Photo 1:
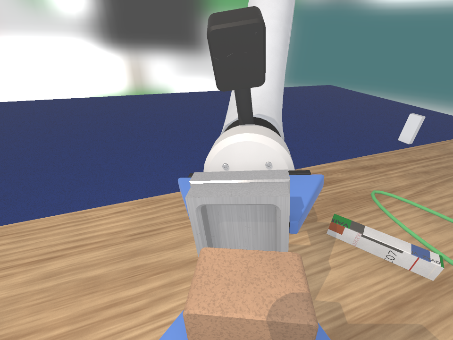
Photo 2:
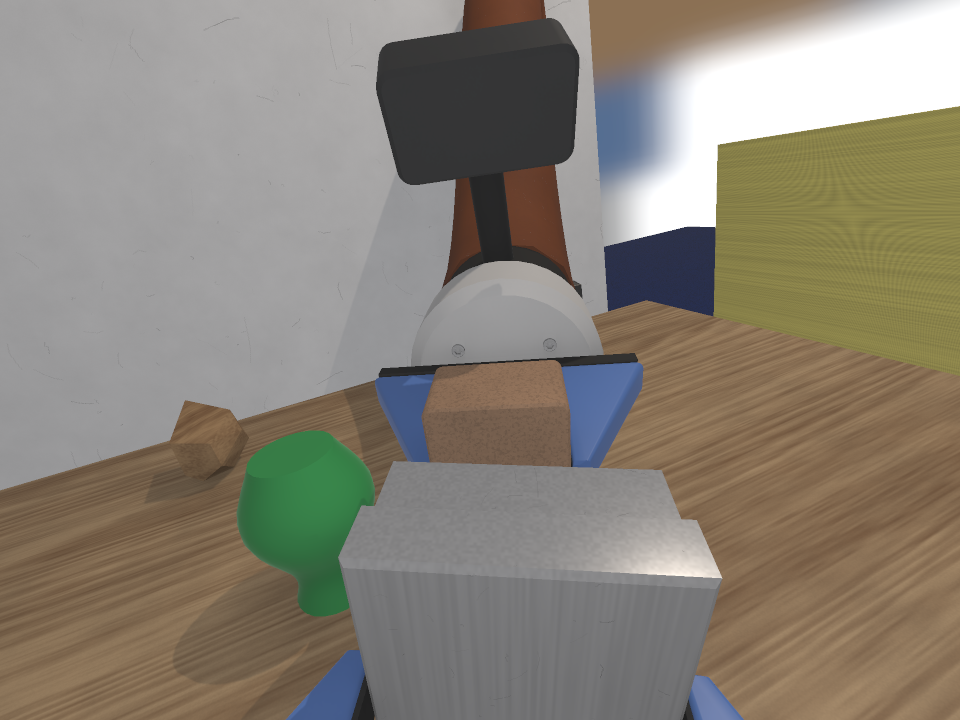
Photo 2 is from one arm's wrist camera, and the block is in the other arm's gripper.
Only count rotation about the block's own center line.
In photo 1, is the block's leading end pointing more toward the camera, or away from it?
Away

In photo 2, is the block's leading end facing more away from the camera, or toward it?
Toward
